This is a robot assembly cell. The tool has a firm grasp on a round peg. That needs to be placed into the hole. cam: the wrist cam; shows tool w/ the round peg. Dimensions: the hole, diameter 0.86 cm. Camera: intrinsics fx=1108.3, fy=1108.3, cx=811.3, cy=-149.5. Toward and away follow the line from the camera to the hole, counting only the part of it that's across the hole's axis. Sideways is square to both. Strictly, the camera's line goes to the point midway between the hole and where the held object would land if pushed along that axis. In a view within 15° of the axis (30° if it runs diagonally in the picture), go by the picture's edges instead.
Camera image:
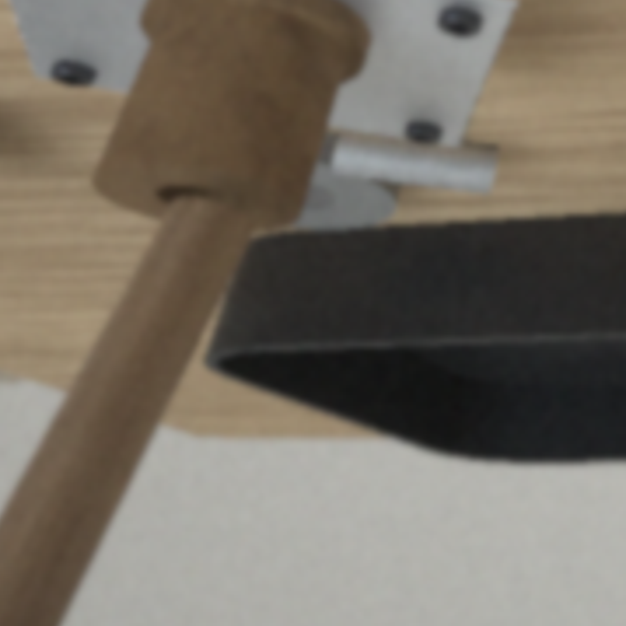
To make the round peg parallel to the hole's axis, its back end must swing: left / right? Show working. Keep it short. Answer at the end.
Tip at (212, 217)
30 mm back along its center line: (36, 556)
If it were straight, that would be at (90, 567)
The difference has a component of 56.1 px left
At about 13.41 px/mm, that's 56.1 / 13.41 = 4.2 mm
Its back end leans asin(4.2 / 30) = 8° that way, so its tip points right
Final answer: Right

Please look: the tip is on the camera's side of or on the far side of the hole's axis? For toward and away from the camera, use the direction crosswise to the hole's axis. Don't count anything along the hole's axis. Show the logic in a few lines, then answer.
Tip at (212, 217), hole at (199, 199)
Gap along the axis ≈ 2.9 mm
Pushed straight in, it lands at (222, 189)
Its miss has a component of 14.3 px towards the camera
Scale that way ≈ 3.09 px/mm
Offset = 14.3 / 3.09 = 4.6 mm
Final answer: Camera's side

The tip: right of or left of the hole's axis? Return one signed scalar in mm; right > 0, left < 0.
1.8

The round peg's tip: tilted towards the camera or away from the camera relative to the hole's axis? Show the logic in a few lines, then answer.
If it were straight, the round peg would be seen about 74° from end-on
It's seen about 70° from end-on
Its back end leans 74 - 70 = 4° towards the camera, so its tip points away from the camera
Final answer: Away
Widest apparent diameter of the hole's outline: 89 px
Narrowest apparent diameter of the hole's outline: 26 px
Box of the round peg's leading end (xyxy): [170, 197, 254, 237]
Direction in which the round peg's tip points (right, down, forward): [0.11, -0.70, 0.70]
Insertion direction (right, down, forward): [0.02, -0.79, 0.61]
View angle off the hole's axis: 73°
